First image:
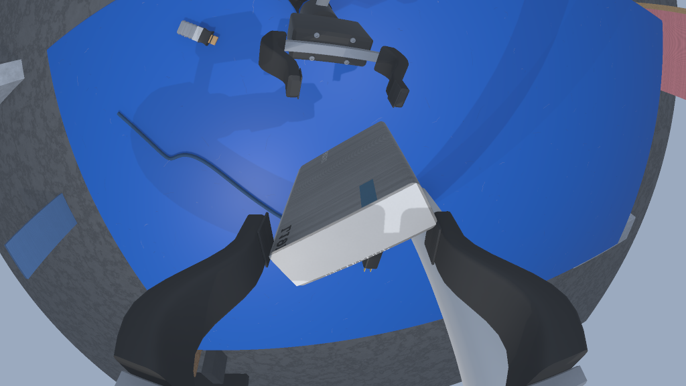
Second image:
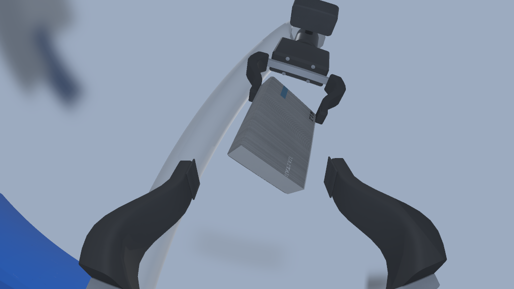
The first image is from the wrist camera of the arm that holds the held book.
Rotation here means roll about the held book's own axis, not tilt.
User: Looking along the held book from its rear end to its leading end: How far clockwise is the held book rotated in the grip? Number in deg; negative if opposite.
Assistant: -29.6
